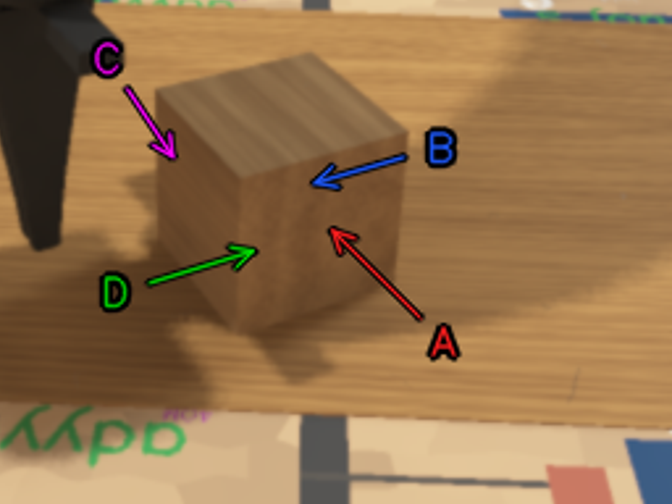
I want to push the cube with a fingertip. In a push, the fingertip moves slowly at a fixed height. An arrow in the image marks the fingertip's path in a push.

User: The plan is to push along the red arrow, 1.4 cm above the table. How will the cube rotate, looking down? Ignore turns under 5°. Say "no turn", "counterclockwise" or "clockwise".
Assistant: counterclockwise
